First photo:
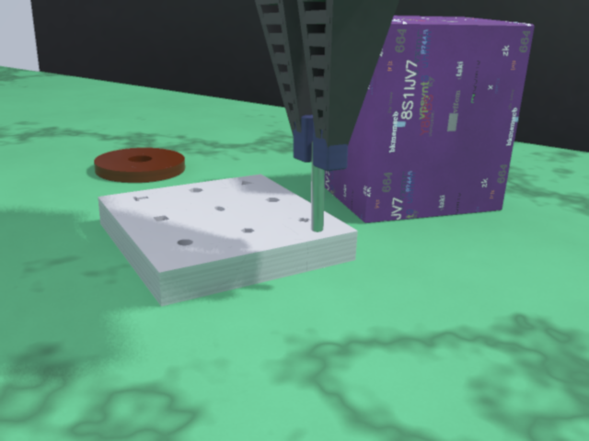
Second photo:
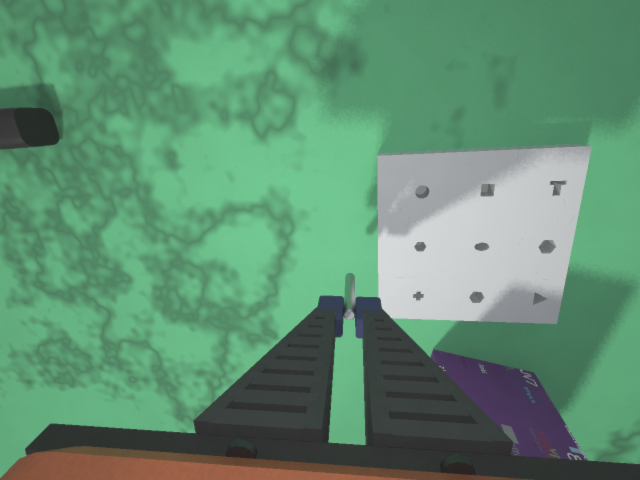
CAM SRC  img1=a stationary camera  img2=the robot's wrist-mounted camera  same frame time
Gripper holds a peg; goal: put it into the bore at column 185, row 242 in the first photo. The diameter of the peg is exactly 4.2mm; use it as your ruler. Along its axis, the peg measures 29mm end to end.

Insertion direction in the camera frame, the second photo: [0.16, -0.33, 0.93]
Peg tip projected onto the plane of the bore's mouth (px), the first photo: (315, 256)
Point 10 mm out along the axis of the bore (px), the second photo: (425, 197)
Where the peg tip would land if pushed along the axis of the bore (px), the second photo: (351, 267)
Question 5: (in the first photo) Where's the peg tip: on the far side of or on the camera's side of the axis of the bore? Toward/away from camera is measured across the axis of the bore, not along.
Camera's side
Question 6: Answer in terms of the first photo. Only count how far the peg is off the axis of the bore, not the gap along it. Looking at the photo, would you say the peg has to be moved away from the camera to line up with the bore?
Yes
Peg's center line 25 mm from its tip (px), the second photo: (349, 308)
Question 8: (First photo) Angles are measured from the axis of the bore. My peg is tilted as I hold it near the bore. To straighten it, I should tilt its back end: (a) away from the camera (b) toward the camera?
b
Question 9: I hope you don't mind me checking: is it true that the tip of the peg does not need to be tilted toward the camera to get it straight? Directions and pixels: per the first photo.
Yes
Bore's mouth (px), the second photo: (422, 192)
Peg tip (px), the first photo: (317, 230)
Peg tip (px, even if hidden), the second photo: (350, 276)
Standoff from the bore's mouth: 9.3 mm
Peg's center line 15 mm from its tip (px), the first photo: (317, 185)
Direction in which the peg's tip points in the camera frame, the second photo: [0.08, -0.33, 0.94]
